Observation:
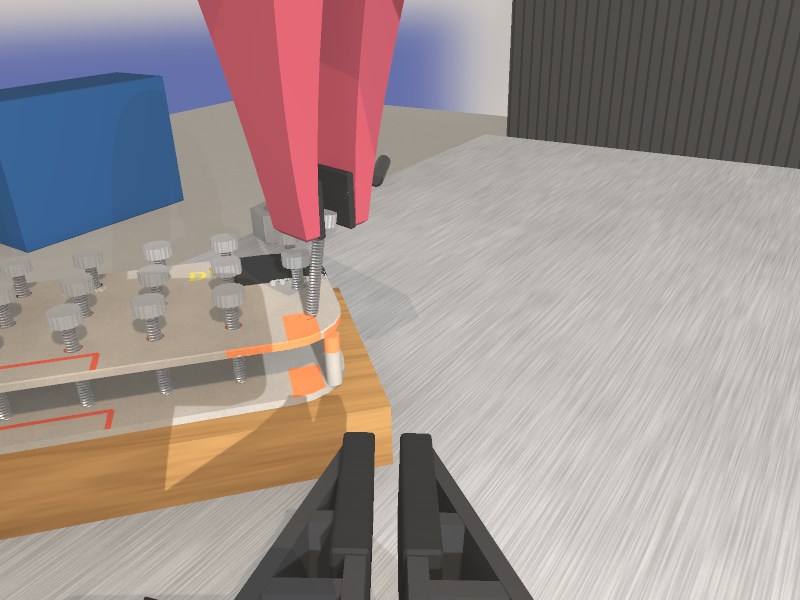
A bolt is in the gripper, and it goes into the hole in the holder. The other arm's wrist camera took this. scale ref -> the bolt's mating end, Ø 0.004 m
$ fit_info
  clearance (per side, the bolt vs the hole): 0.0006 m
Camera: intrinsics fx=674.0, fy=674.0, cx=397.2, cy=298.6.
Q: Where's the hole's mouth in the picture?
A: x=307, y=315
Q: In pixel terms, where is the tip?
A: x=311, y=313
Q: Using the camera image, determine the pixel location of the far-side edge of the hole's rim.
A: x=307, y=311
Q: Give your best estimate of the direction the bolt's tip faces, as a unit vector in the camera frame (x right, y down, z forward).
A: [-0.12, 0.94, 0.31]
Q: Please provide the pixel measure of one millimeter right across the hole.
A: 3.2
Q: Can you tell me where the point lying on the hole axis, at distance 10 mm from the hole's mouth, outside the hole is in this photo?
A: x=305, y=286
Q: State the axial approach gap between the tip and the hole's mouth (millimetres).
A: 2 mm
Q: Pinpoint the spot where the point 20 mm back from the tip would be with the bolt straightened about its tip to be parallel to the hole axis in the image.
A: x=306, y=253
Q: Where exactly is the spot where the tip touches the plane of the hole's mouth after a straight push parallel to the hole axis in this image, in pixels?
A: x=312, y=318
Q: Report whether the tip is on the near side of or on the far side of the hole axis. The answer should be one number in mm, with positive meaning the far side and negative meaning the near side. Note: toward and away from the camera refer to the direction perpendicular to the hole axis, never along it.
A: -2
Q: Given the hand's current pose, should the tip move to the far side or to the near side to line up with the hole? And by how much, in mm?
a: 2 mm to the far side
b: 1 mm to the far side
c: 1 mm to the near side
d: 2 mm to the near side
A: a
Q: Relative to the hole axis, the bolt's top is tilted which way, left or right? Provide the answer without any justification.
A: right
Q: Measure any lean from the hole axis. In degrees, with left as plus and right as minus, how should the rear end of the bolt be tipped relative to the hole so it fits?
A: +10°
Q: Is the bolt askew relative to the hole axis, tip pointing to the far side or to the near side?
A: near side
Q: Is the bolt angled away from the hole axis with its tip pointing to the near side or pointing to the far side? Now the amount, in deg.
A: near side, 6°
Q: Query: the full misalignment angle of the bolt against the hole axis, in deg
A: 12°
